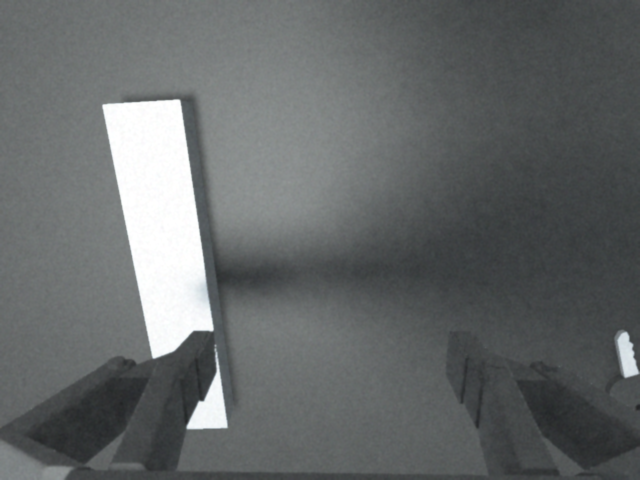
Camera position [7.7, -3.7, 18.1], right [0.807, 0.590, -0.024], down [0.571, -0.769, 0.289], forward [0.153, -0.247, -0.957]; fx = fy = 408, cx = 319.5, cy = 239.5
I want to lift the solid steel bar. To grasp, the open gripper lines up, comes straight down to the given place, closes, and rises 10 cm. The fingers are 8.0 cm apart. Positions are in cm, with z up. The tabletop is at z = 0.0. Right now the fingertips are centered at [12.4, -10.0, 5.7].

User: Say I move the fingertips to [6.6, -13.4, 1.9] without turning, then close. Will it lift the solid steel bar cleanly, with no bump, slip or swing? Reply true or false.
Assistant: false

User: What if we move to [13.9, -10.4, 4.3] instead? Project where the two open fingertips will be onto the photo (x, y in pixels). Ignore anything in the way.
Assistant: [254, 360] and [461, 361]

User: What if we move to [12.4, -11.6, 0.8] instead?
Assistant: [226, 317] and [396, 318]
